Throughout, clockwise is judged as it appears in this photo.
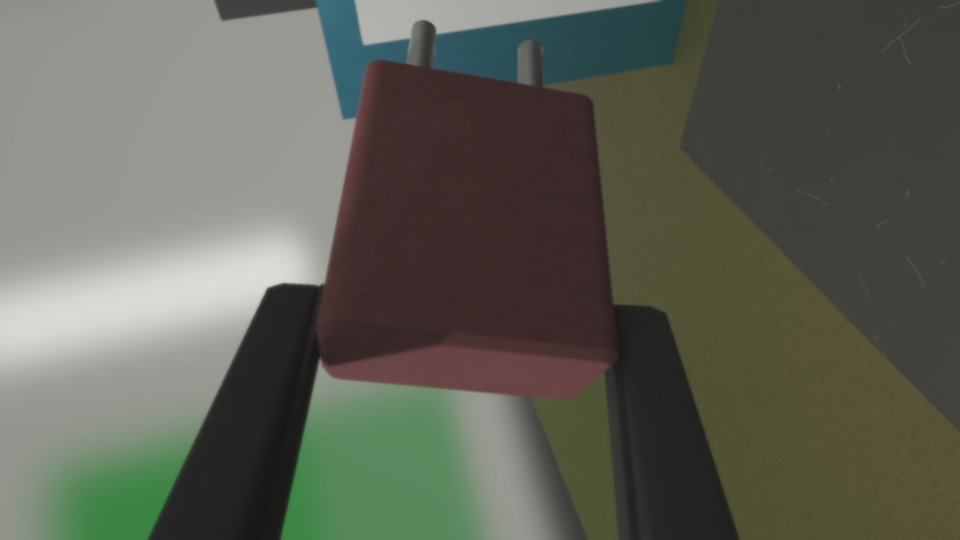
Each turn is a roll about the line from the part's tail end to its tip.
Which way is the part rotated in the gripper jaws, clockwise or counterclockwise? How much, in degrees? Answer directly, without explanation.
clockwise, 8.5°

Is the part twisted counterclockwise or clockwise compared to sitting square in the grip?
clockwise
